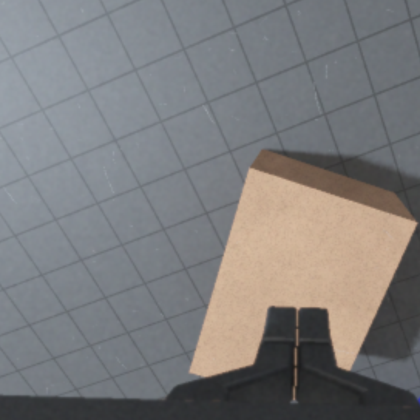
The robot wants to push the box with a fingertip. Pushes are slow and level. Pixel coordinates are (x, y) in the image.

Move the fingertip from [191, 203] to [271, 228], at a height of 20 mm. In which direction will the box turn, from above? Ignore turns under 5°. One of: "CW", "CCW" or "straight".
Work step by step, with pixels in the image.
In the image, it goes mostly right.
The center of mass is at [296, 278]. Projected to the push's height, it's at [297, 270].
The push's line passes above the center of mass.
Pushing right, above the center of mass, turns it clockwise.
Answer: CW
